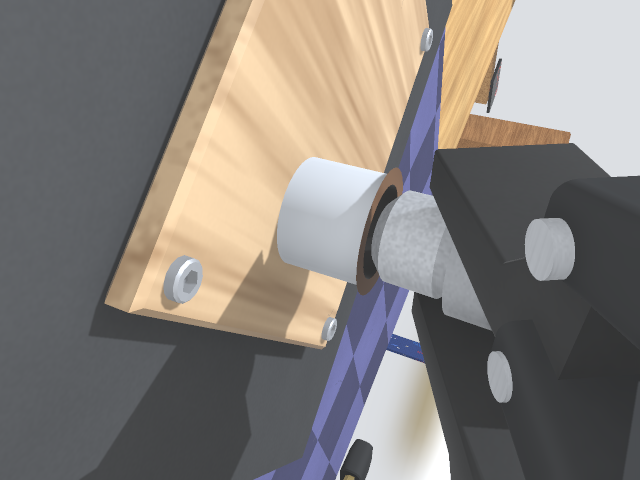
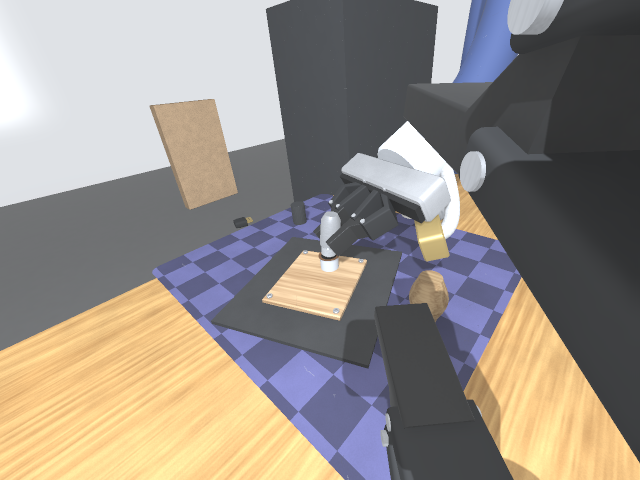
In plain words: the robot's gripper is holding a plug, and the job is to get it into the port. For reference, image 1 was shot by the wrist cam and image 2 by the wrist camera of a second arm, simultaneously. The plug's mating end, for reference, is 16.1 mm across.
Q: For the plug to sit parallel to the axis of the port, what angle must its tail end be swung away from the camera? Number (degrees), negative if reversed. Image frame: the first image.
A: +8

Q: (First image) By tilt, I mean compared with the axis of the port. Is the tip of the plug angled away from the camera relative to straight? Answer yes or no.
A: yes

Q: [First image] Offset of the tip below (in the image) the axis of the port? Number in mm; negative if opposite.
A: 0
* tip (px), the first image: (386, 233)
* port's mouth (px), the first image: (381, 232)
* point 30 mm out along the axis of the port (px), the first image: (564, 282)
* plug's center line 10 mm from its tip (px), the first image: (441, 248)
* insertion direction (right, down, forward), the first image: [-0.91, -0.26, 0.33]
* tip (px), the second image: (328, 254)
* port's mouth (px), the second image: (328, 255)
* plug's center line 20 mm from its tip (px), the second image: (329, 238)
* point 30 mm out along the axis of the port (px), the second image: (326, 230)
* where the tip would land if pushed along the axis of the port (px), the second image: (328, 255)
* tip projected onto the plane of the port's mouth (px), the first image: (381, 231)
